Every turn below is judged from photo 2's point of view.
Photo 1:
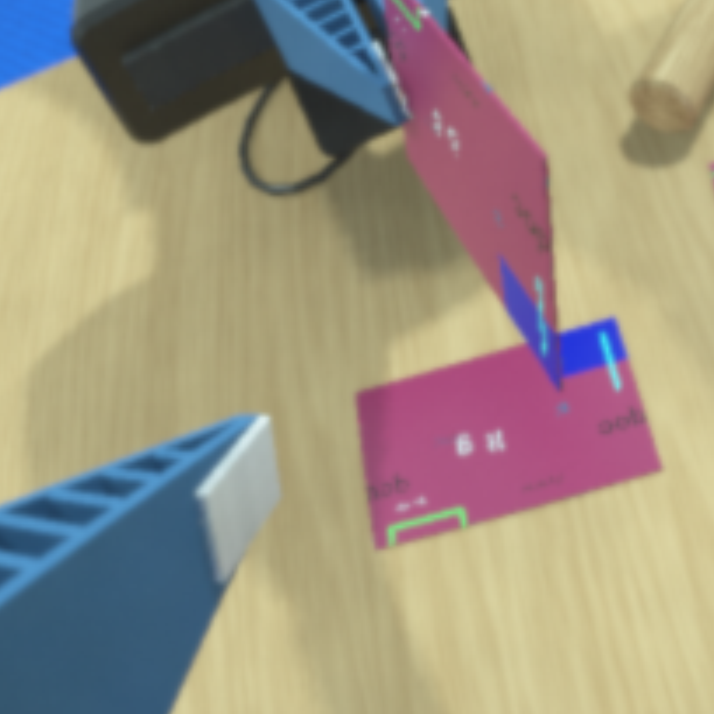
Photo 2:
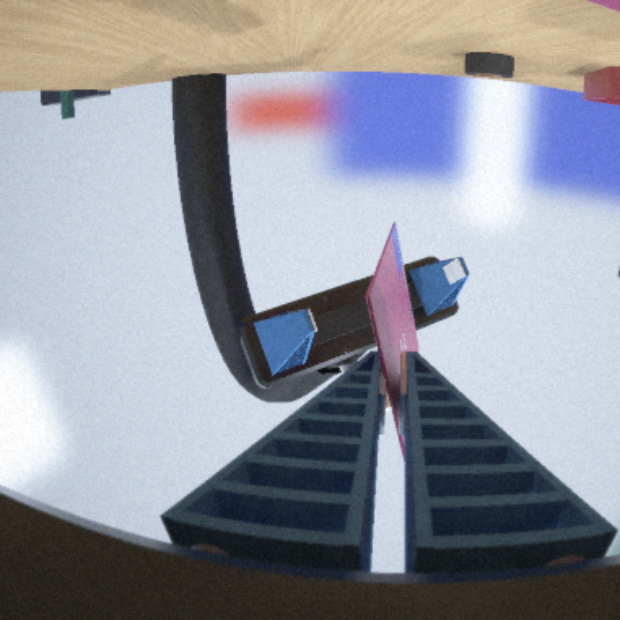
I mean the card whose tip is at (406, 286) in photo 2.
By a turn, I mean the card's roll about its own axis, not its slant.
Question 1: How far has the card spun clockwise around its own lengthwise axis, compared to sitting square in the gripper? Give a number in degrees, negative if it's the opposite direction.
-12
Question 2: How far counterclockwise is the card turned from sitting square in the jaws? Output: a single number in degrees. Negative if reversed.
12
